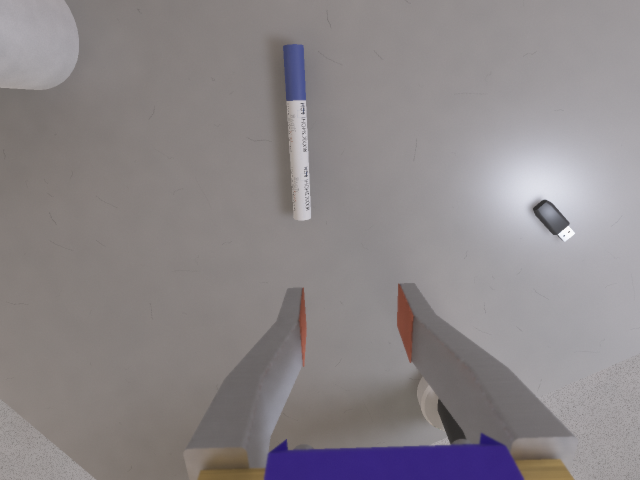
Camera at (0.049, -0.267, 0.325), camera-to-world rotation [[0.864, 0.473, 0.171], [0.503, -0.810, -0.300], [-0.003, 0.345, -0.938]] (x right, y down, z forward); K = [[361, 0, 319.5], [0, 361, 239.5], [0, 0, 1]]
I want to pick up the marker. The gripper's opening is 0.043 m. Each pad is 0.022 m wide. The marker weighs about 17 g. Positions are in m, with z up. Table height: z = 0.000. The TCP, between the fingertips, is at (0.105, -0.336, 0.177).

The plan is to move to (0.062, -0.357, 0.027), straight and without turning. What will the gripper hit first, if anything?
Nothing

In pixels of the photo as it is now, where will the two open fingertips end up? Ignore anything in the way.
(257, 212) and (307, 210)
